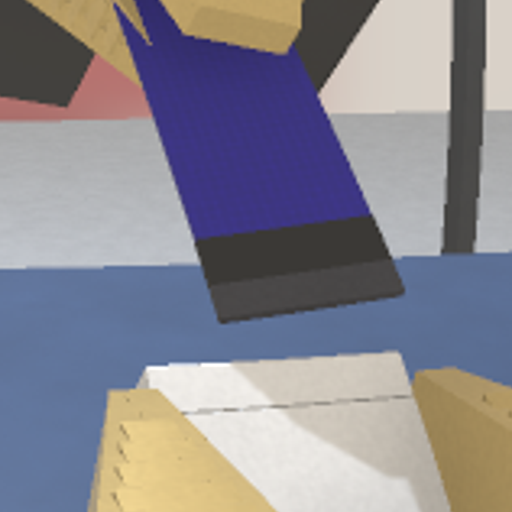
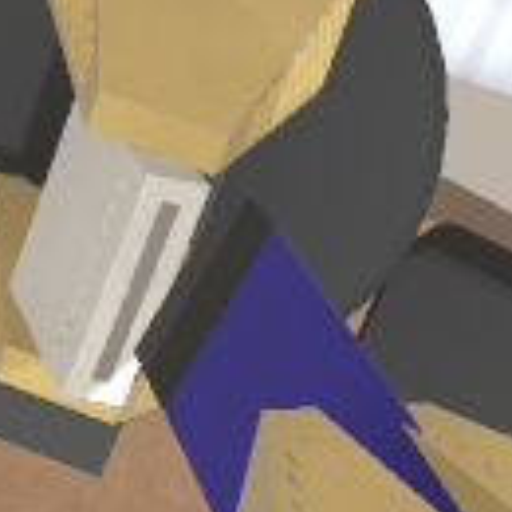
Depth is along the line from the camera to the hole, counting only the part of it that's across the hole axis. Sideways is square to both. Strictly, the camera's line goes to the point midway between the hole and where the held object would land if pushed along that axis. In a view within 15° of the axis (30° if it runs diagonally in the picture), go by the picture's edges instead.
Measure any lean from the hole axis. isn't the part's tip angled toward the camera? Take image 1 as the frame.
yes
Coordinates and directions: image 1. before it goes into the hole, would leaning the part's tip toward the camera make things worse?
yes
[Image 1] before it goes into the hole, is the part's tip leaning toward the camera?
yes
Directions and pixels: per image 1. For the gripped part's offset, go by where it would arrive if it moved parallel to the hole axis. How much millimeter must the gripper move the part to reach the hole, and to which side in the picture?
7 mm to the left
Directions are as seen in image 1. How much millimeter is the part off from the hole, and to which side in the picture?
7 mm to the right
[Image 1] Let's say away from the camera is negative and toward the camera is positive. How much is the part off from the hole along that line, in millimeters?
-4 mm
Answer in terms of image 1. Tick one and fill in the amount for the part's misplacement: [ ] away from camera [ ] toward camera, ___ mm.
Away from camera, 4 mm
